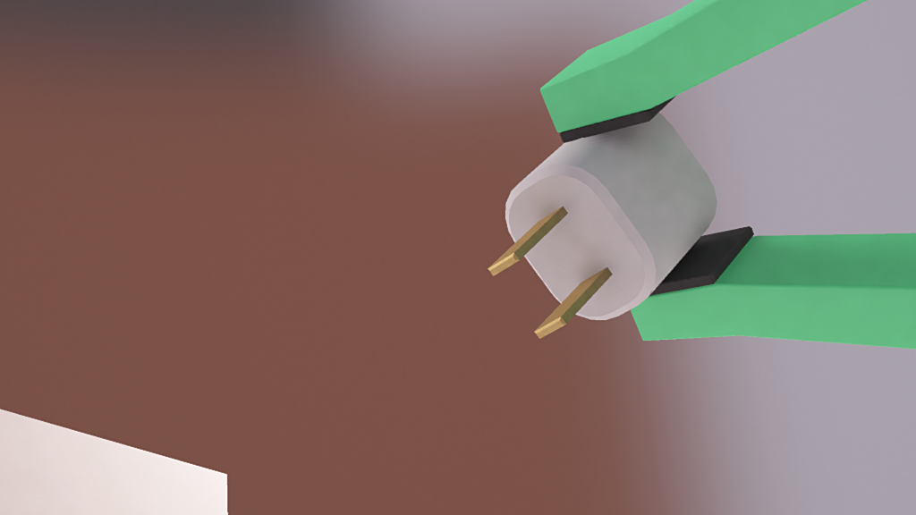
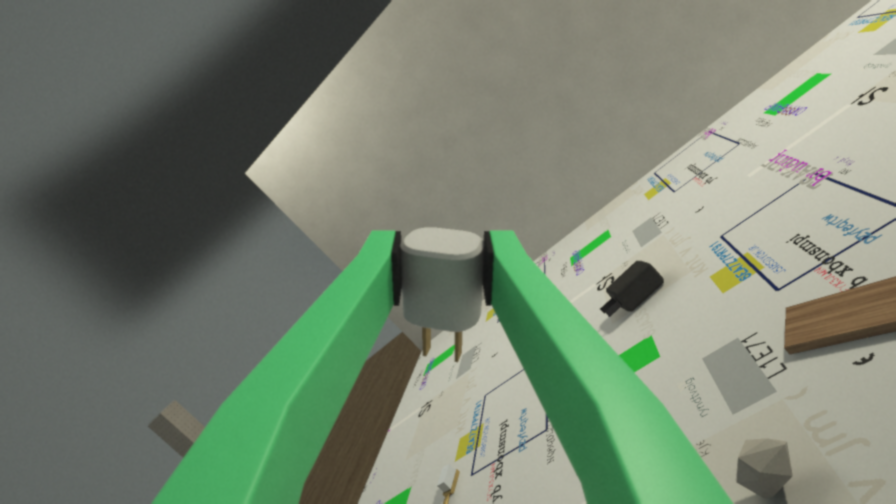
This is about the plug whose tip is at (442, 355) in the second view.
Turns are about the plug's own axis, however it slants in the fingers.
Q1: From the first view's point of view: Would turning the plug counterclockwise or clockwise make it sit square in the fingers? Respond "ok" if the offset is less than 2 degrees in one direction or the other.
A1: Clockwise
